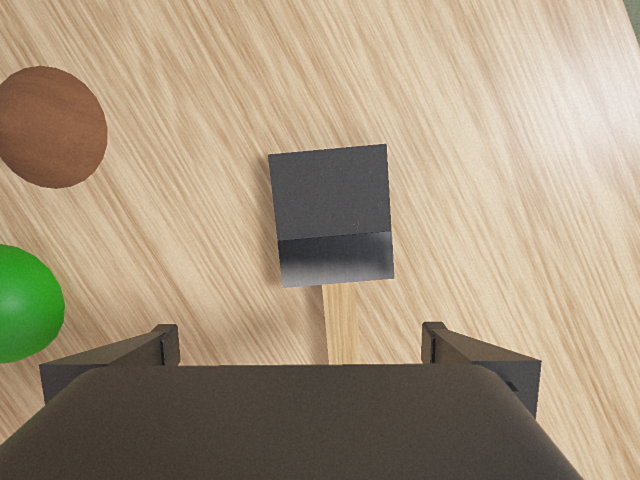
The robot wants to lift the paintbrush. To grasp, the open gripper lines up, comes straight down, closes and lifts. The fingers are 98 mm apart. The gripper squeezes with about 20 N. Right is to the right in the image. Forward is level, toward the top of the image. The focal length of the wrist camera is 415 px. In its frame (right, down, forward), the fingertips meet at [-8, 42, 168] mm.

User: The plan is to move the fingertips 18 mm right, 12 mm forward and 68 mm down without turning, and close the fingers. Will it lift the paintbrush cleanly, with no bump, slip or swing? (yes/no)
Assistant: yes

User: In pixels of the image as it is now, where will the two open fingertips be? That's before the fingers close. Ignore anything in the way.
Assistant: [252, 270] and [426, 269]
